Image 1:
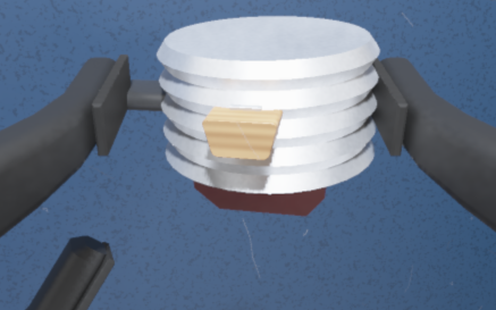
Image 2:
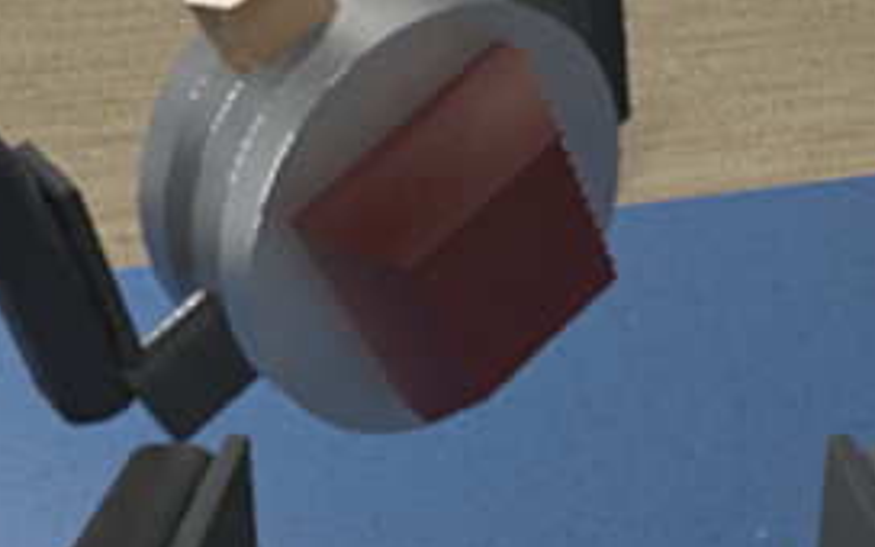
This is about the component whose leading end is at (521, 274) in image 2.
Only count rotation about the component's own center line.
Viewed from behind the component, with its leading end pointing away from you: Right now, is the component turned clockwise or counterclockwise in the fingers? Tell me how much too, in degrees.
clockwise, 13°
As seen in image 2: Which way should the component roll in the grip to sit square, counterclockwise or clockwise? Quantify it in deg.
clockwise, 13°
